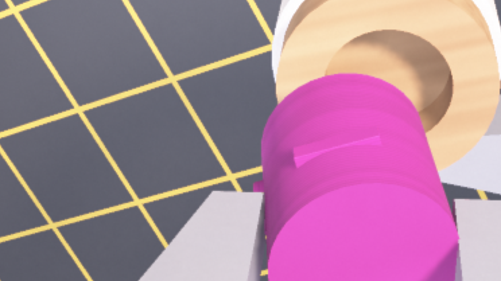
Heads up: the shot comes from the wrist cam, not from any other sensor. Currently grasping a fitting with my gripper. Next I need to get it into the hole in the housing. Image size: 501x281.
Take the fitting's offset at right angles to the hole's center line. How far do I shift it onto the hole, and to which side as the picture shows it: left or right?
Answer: 7.0 mm to the right
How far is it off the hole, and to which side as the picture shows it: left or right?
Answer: 7.0 mm to the left
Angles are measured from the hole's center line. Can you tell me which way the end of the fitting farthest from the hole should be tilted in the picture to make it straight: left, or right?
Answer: Left
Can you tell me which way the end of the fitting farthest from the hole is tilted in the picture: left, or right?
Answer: Right
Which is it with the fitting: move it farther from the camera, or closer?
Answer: Move it closer to the camera, 3.3 mm.
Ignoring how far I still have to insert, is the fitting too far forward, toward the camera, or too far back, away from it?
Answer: It's too far back.
